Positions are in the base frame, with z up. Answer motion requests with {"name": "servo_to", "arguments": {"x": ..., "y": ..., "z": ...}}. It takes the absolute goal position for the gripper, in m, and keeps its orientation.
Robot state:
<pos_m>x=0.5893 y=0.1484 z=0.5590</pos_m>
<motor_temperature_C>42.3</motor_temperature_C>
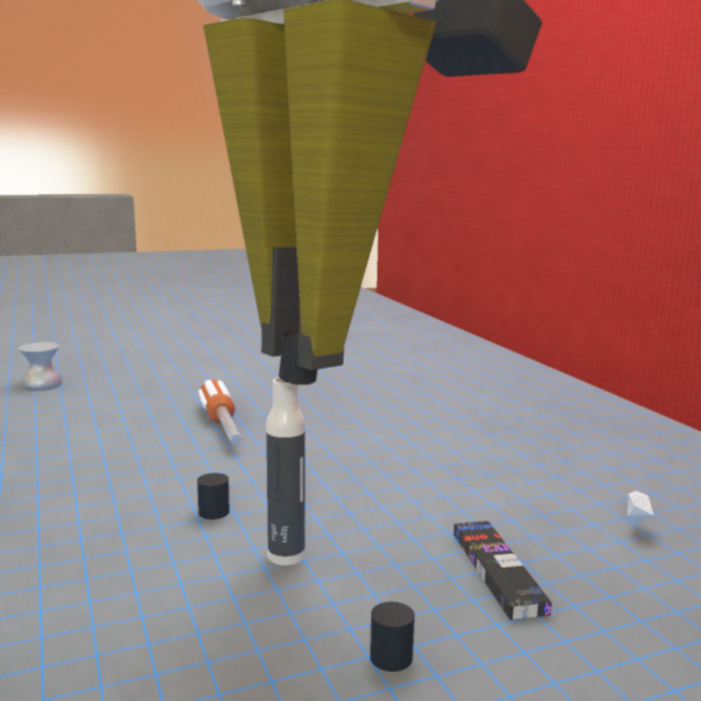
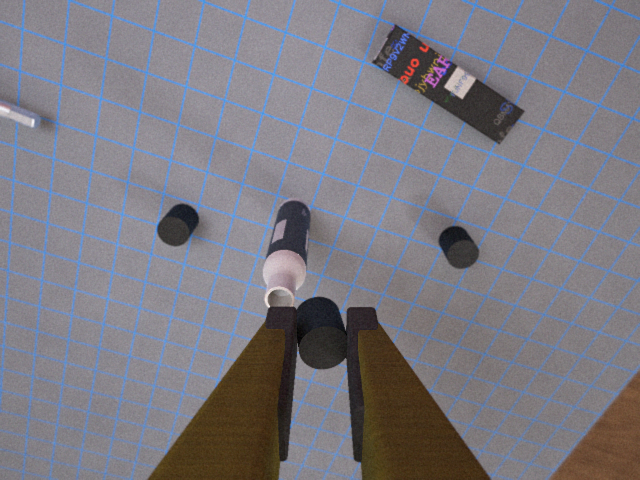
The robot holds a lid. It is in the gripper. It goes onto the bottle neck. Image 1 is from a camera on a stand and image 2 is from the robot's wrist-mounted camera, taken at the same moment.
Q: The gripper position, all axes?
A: x=0.5893 y=0.1484 z=0.5590
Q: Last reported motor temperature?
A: 42.3 C
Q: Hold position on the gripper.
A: {"name": "servo_to", "arguments": {"x": 0.5893, "y": 0.1484, "z": 0.5590}}
